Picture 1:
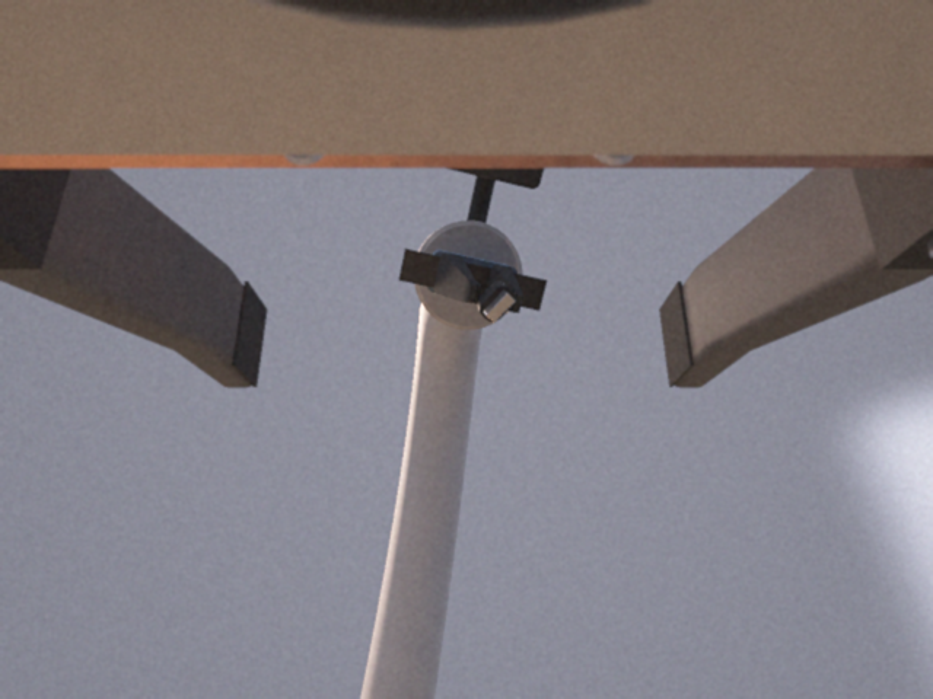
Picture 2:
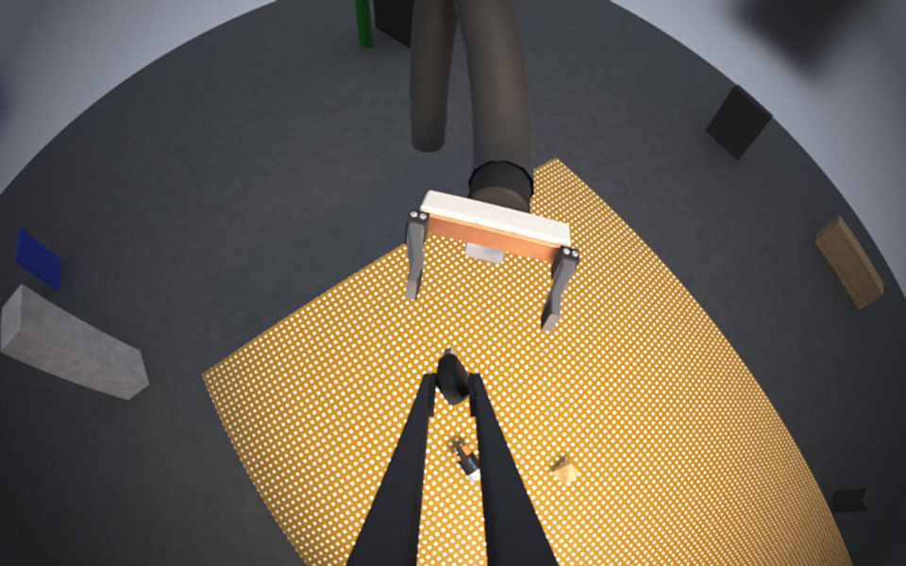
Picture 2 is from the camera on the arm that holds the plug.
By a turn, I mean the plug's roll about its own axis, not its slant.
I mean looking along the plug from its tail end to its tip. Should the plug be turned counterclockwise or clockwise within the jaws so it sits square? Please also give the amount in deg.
31° clockwise
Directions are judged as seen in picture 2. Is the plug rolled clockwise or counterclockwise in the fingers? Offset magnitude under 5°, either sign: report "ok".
Counterclockwise
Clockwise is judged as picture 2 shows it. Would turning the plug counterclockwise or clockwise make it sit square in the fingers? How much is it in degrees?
31° clockwise
